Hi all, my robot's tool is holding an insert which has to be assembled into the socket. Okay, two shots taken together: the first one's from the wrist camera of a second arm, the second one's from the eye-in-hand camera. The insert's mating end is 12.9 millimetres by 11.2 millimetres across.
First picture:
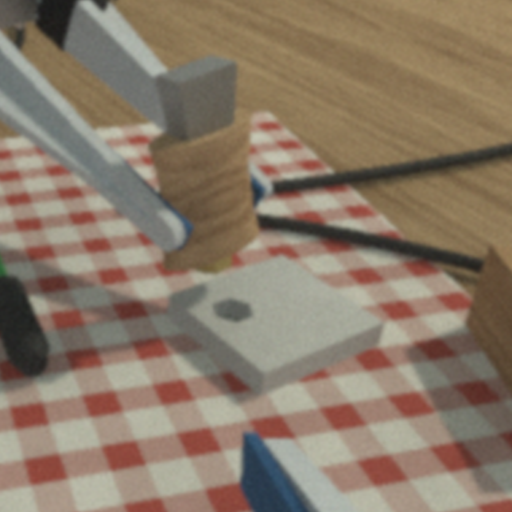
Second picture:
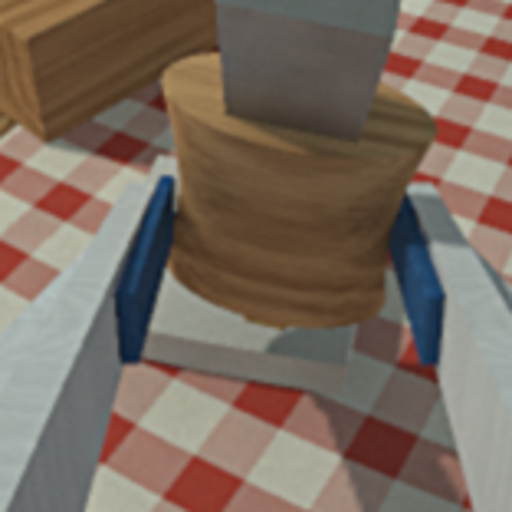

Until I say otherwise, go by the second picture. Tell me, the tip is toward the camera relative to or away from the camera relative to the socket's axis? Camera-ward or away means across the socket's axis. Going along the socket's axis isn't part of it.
toward
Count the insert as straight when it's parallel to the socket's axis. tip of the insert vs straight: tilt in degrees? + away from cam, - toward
+8°
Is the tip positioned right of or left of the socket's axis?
left
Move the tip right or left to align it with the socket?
right
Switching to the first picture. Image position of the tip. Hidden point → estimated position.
[212, 264]
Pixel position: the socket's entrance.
[232, 310]
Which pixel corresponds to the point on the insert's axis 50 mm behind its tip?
[199, 109]
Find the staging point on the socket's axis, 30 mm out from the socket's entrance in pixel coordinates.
[243, 223]
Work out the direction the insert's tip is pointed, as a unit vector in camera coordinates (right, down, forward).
[0.16, 0.83, 0.53]
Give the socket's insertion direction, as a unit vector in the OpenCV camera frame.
[0.01, 0.81, 0.58]
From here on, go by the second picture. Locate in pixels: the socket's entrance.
[294, 281]
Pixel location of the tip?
[271, 299]
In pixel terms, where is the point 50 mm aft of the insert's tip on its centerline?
[303, 67]
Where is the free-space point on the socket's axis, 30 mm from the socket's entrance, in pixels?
[296, 150]
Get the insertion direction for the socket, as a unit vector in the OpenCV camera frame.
[-0.01, 0.84, 0.55]
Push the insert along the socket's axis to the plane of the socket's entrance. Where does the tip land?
[272, 334]
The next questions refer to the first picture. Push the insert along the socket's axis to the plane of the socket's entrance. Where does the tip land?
[210, 289]
